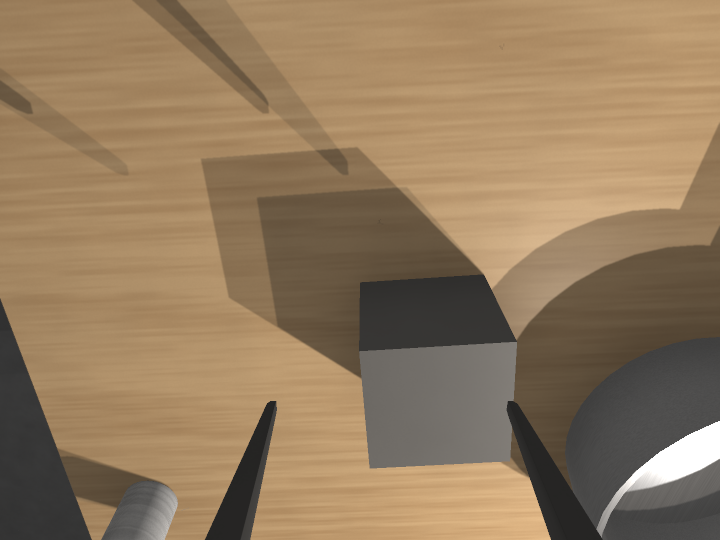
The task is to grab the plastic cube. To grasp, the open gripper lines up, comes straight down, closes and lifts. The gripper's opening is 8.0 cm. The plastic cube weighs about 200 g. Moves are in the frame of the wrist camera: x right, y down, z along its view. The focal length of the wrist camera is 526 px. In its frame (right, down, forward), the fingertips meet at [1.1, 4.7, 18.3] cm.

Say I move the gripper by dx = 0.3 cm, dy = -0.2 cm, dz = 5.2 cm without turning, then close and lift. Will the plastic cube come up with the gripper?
No

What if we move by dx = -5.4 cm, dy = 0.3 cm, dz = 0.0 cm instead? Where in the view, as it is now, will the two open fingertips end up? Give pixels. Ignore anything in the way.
[121, 415] and [351, 415]

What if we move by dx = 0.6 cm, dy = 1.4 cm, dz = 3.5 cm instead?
[304, 416] and [497, 416]

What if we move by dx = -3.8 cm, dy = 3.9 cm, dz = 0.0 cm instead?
[166, 517] and [396, 518]

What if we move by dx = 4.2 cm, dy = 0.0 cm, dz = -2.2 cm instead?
[401, 423] and [664, 424]

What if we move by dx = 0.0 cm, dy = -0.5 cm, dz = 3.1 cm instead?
[288, 373] and [486, 374]

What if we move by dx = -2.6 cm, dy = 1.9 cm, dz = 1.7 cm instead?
[214, 442] and [425, 443]

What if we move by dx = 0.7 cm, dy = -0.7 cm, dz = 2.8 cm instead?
[305, 370] and [505, 370]

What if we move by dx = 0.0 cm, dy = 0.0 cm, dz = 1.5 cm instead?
[283, 394] and [495, 395]
